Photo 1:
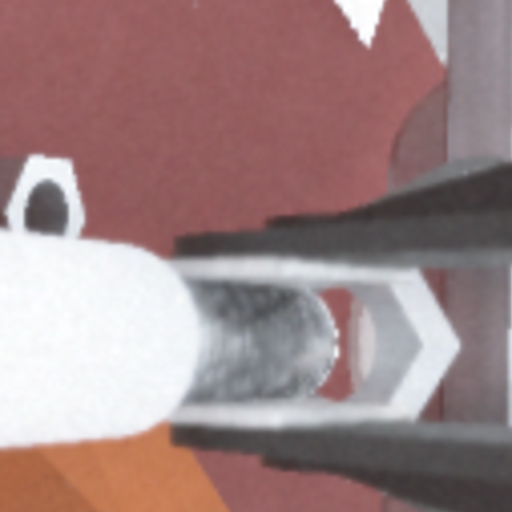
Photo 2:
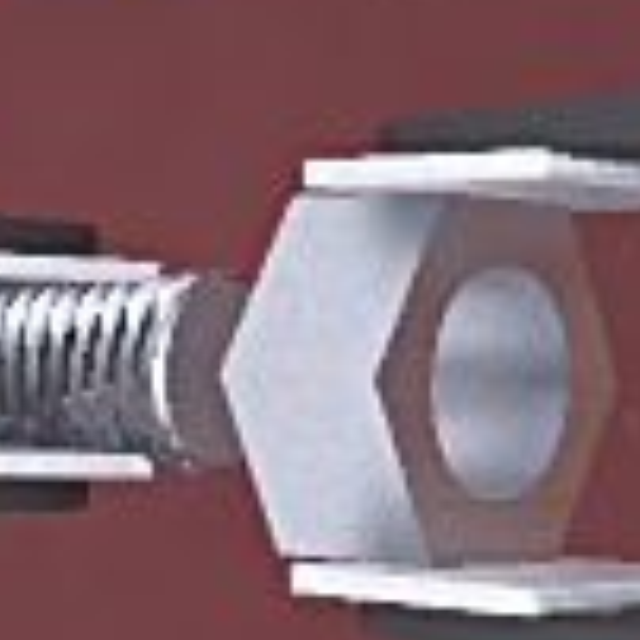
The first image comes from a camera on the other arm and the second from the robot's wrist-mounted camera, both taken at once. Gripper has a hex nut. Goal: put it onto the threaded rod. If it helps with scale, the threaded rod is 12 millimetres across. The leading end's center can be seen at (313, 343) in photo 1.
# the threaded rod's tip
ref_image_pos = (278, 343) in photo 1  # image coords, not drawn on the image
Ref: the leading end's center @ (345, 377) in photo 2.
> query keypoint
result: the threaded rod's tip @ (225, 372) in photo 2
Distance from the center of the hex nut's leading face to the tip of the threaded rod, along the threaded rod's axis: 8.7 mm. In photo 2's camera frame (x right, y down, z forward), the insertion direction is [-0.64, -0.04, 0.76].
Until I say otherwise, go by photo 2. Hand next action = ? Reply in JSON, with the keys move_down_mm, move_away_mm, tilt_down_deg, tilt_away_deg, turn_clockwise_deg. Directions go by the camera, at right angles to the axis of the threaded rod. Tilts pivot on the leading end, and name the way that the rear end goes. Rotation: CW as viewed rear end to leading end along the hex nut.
{"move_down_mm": 0.0, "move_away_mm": 0.0, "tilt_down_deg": 0, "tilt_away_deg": 0, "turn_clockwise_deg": 0}
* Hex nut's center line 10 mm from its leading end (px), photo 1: (349, 343)
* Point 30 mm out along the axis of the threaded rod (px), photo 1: (386, 344)
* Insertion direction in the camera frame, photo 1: [-0.61, 0.00, -0.79]
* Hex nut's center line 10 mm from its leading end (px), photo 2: (499, 382)
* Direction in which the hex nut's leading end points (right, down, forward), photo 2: [-0.64, -0.04, 0.76]
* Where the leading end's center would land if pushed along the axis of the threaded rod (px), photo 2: (225, 372)
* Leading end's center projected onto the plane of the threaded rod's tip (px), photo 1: (278, 343)
